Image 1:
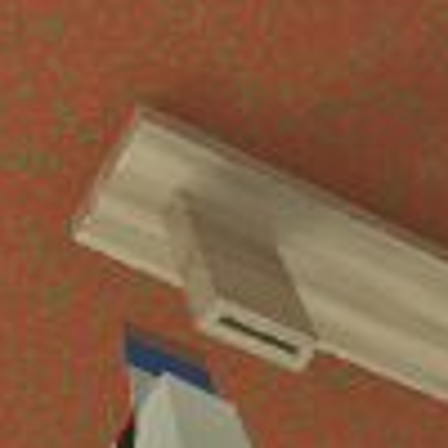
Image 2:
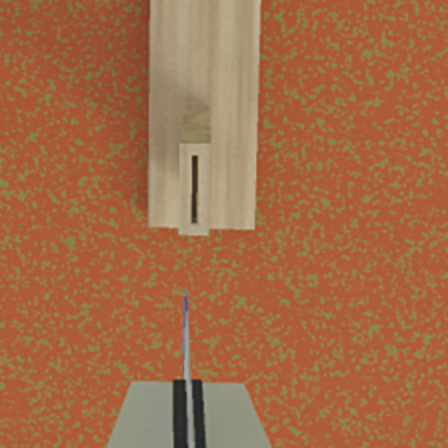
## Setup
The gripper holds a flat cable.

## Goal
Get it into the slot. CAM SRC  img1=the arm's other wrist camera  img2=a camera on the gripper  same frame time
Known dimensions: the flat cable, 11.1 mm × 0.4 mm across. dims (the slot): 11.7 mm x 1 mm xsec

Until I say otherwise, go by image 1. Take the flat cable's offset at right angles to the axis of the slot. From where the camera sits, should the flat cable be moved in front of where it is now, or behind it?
behind
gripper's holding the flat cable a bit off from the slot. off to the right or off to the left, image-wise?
to the left
